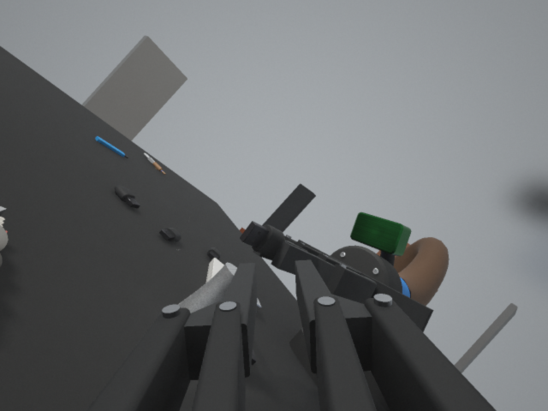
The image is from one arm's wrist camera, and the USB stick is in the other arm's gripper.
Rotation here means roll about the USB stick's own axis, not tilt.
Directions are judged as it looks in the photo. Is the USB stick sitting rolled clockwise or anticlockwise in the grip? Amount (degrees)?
13 degrees clockwise

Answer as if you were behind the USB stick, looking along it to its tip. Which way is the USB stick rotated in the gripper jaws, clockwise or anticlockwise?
Anticlockwise

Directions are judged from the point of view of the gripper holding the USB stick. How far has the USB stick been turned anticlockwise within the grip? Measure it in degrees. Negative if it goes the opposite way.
13
